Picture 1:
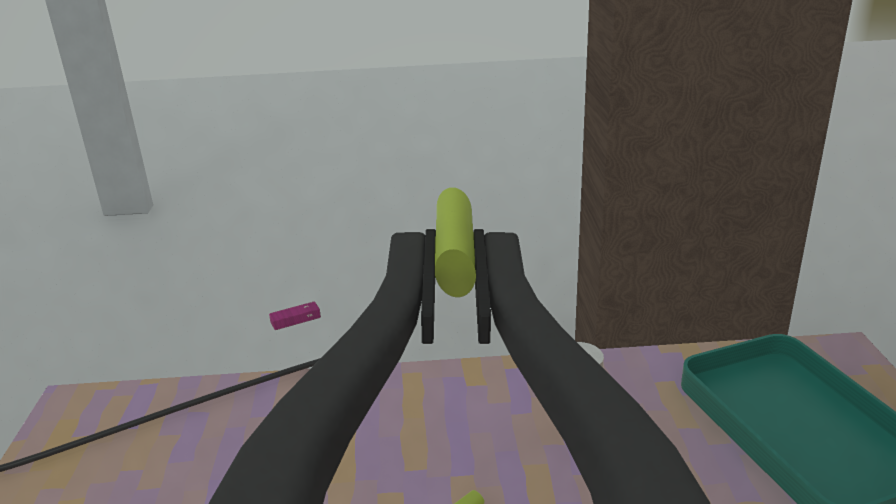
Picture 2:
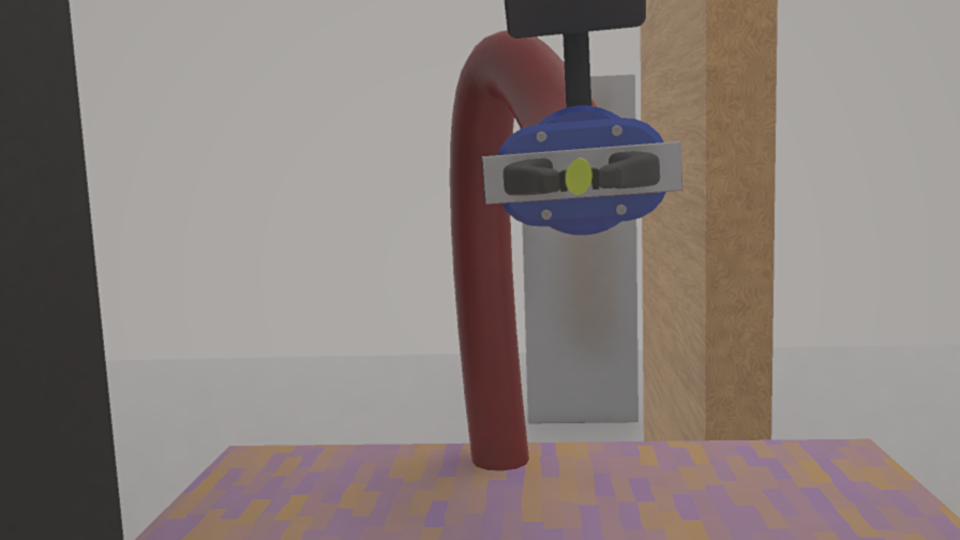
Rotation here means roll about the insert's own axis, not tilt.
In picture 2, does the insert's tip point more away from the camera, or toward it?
Toward

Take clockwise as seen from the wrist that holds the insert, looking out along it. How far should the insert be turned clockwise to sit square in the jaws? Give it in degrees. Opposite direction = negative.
10
